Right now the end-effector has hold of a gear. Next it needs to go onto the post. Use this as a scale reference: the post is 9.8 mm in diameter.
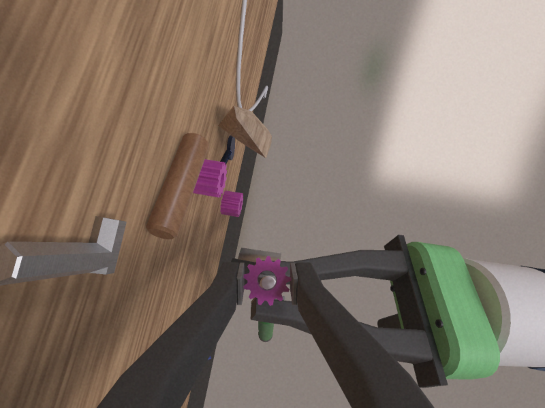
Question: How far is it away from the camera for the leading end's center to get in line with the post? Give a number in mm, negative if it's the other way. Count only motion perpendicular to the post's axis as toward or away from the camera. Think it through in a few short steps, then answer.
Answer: Leading end at (267, 279), post at (268, 283)
Gap along the axis ≈ 7.1 mm
Pushed straight on, it lands at (266, 284)
Its miss has a component of 1.3 px toward the camera
Scale that way ≈ 1.67 px/mm
Offset = 1.3 / 1.67 = 0.8 mm
So: 0.8

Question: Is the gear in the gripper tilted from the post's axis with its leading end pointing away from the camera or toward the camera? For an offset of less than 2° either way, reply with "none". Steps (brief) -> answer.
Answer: Leading end at (267, 279)
10 mm back along its center line: (267, 280)
If it were straight, that would be at (267, 272)
The difference has a component of 6.7 px toward the camera
At about 1.8 px/mm, that's 6.7 / 1.8 = 3.7 mm
Its rear end leans asin(3.7 / 10) = 22° that way, so its leading end points away from the camera
So: away
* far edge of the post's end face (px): (268, 277)
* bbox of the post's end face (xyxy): [261, 277, 274, 289]
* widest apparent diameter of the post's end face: 13 px
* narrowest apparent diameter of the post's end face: 13 px
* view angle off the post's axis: 21°
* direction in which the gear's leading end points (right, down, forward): [-0.02, 0.23, 0.97]
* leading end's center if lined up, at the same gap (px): (268, 278)
